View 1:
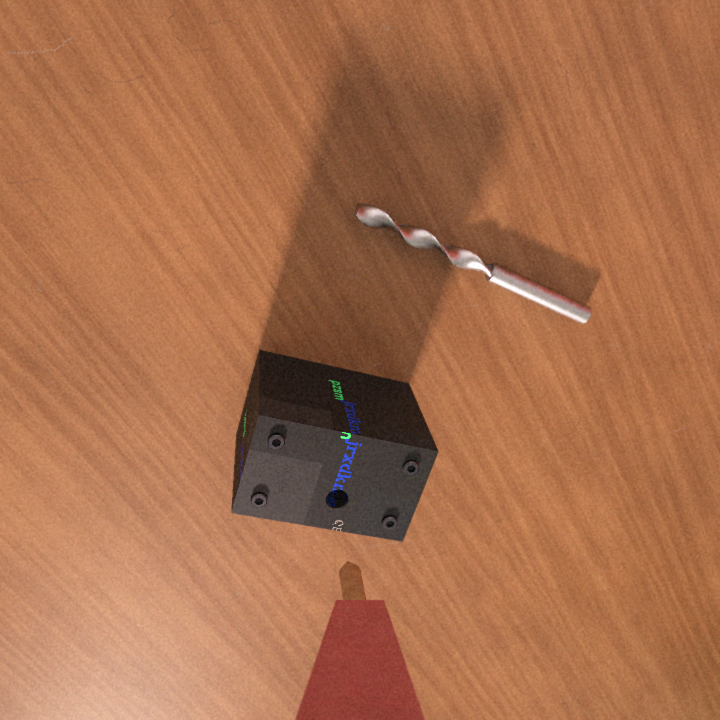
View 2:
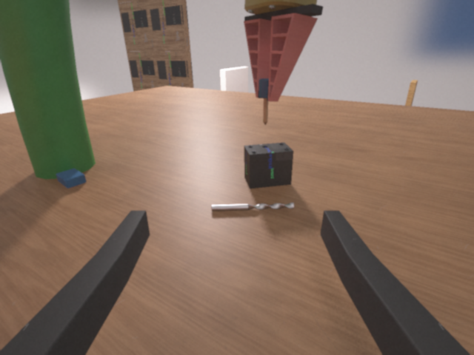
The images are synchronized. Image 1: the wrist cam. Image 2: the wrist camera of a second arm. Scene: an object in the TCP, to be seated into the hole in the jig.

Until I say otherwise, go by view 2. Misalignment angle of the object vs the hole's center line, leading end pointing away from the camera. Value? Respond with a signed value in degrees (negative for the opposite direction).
0
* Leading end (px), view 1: (348,563)
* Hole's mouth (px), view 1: (337,499)
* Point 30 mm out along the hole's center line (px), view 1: (351,585)
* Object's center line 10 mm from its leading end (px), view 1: (353,596)
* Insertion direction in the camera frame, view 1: [-0.13, -0.41, 0.90]
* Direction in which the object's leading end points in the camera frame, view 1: [-0.13, -0.41, 0.90]
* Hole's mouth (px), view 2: (264,146)
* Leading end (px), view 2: (265,124)
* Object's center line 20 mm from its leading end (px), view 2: (265,104)
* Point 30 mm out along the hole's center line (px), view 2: (265,117)
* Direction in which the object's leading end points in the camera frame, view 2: [0.02, 0.90, 0.43]
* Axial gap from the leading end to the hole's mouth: 23 mm
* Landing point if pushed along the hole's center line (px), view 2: (264,146)
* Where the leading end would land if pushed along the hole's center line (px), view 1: (337,499)
